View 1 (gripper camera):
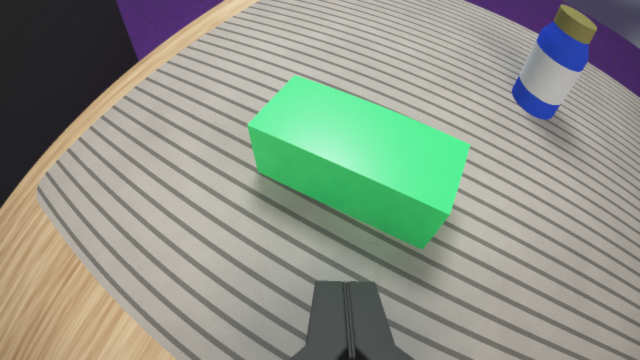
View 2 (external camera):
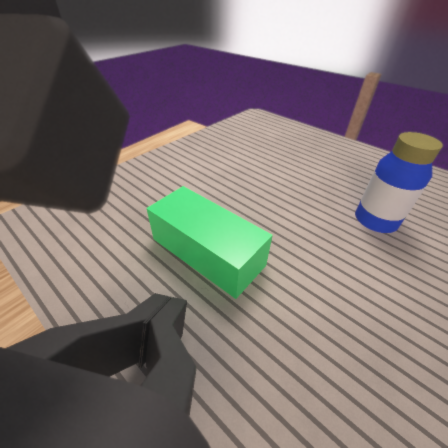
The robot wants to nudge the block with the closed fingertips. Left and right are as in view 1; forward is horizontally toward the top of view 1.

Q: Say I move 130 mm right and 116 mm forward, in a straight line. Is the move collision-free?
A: No.

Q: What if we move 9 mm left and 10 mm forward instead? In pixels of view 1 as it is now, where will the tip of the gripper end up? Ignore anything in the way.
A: (319, 278)

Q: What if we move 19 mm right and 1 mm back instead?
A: (395, 305)
